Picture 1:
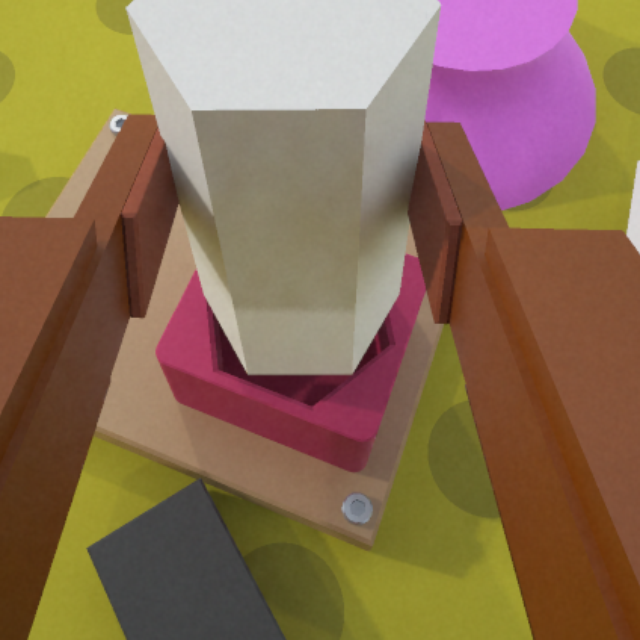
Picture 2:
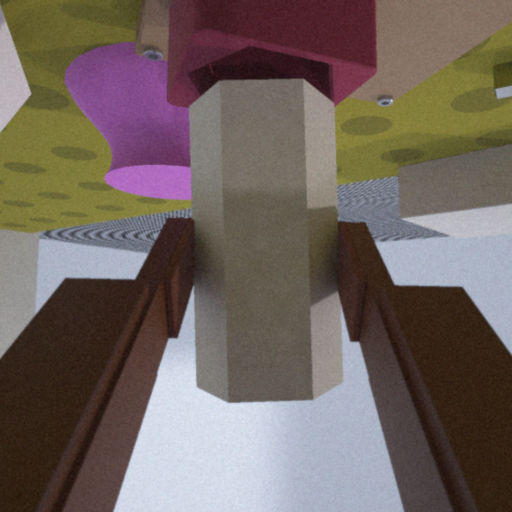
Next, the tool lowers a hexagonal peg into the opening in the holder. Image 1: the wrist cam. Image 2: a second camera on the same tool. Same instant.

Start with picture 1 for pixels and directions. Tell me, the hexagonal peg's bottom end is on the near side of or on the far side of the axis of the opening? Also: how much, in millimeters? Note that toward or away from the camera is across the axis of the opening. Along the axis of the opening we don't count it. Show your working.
Picture 1: tip at [301, 294], opening at [297, 308]
Picture 2: tip at [261, 105], opening at [264, 88]
Let g be the gap along the axis, d the offset away from picture 1's camera, and s the offset to the right in picture 1
s ≈ 0.7 mm
In picture 1 it looks 2.9 mm out along the axis: 0.38 g + 0.92 d - 0.01 s = 2.9
In picture 2 it looks 4.1 mm out along the axis: 0.9 g + 0.44 d + 0.01 s = 4.1
Solving: g = 3.8 mm, d = 1.6 mm
Final answer: Far side, 1.6 mm
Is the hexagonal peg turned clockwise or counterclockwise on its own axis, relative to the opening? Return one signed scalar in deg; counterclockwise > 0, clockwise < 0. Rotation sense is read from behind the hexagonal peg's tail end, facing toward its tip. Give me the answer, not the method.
21
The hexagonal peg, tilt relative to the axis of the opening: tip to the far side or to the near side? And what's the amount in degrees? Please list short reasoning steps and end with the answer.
If it were straight, the hexagonal peg would be seen about 23° from end-on
It's seen about 28° from end-on
Its tail end leans 28 - 23 = 5° to the far side, so its tip points to the near side
Final answer: Near side, 5°
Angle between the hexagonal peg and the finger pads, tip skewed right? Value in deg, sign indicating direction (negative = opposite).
3
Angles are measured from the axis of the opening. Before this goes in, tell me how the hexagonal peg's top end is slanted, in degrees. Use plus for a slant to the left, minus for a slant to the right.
+2°
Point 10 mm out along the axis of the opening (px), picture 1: [297, 288]
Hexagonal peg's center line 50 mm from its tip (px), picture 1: [291, 136]
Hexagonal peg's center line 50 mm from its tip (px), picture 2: [267, 289]
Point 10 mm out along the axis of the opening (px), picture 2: [264, 124]
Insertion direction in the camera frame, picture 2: [0.01, -0.99, 0.10]
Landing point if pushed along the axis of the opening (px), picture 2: [262, 91]
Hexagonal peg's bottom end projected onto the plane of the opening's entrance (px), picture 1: [301, 301]
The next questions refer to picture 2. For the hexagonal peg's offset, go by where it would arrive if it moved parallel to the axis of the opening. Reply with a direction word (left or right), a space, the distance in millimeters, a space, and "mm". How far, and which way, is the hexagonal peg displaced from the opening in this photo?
left 0.7 mm
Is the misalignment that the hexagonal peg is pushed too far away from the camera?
Yes
